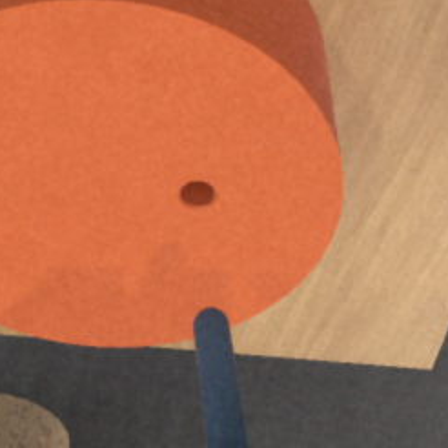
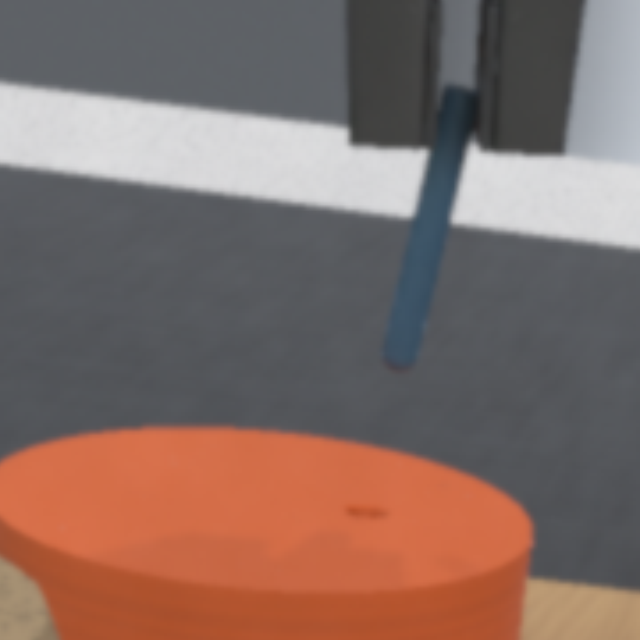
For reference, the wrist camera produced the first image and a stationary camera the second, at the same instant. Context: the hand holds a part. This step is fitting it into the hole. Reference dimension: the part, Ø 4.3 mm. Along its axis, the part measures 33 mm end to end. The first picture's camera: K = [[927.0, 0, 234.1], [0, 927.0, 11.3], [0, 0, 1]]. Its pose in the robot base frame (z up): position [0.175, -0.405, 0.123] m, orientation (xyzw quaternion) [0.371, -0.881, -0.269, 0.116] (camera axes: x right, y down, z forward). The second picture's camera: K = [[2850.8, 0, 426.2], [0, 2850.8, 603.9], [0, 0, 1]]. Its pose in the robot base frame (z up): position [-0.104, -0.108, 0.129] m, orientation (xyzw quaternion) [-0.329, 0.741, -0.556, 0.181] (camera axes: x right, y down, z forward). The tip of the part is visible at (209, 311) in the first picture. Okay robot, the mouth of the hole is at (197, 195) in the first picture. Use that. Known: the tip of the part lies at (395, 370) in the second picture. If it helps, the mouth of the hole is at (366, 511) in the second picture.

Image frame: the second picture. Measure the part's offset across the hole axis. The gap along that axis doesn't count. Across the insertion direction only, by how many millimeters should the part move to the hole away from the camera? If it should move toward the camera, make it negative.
+1 mm

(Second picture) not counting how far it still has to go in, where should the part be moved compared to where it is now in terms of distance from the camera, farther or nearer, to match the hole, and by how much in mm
farther, 1 mm
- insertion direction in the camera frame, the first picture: [0.00, -0.56, 0.83]
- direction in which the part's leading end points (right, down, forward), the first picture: [-0.14, -0.57, 0.81]
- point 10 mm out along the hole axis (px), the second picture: (374, 428)
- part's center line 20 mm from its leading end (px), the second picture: (436, 201)
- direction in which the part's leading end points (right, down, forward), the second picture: [-0.23, 0.92, 0.32]
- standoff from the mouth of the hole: 17 mm
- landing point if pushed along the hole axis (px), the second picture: (381, 516)
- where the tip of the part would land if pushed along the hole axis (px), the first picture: (211, 203)

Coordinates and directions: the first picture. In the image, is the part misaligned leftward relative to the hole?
No

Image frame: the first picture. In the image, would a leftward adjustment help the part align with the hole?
Yes
